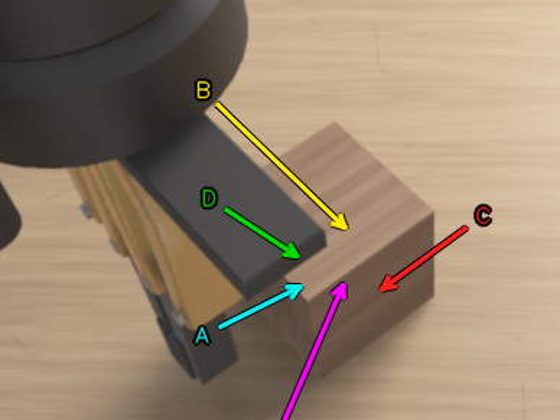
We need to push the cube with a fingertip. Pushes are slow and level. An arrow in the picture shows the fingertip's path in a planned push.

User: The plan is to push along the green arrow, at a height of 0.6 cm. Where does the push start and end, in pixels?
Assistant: From (226, 209) to (297, 256)

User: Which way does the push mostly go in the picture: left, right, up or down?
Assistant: right

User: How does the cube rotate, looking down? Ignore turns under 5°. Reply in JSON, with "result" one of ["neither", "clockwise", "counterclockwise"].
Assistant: {"result": "neither"}
